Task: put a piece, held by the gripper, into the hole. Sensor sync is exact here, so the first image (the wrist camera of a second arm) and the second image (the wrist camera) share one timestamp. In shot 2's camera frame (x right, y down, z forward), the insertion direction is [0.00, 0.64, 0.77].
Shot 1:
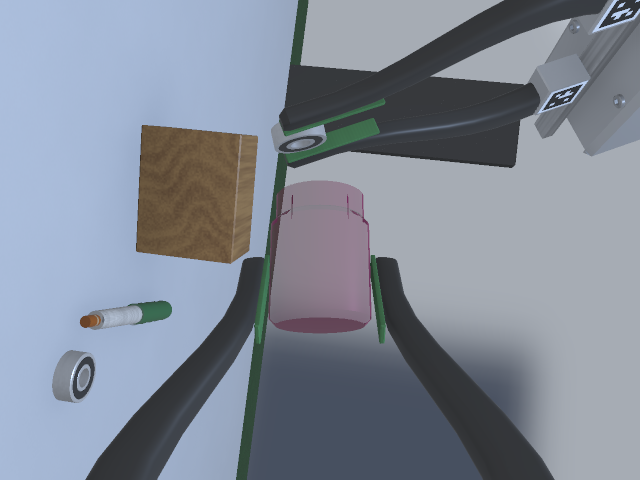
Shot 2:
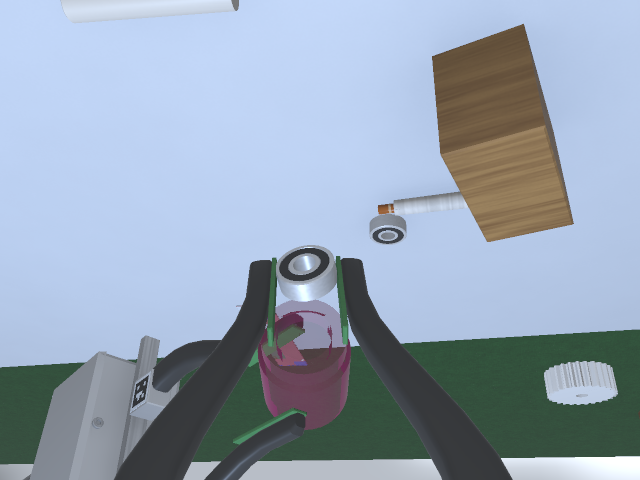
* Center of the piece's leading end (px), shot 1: (300, 144)
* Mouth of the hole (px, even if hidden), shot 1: (320, 198)
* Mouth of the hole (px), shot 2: (303, 334)
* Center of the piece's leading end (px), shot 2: (308, 280)
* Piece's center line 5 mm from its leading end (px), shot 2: (305, 267)
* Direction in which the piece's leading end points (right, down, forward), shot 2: [0.19, 0.78, 0.60]
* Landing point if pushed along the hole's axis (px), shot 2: (309, 317)
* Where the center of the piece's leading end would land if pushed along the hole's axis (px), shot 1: (300, 200)
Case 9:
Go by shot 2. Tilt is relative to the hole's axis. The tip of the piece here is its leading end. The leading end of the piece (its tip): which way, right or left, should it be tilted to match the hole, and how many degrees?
Left, 11°
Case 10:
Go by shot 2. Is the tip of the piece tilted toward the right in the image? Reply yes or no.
yes
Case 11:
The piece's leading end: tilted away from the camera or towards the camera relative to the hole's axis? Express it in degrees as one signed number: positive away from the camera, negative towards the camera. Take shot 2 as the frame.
-13
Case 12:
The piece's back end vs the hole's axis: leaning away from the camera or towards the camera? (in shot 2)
Away
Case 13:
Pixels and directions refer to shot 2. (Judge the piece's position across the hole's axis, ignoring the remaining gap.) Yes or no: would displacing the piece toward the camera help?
Yes
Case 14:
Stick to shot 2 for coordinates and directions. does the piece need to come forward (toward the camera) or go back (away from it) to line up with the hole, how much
forward, 6 mm
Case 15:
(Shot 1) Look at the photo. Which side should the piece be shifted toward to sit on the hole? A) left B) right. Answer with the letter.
B
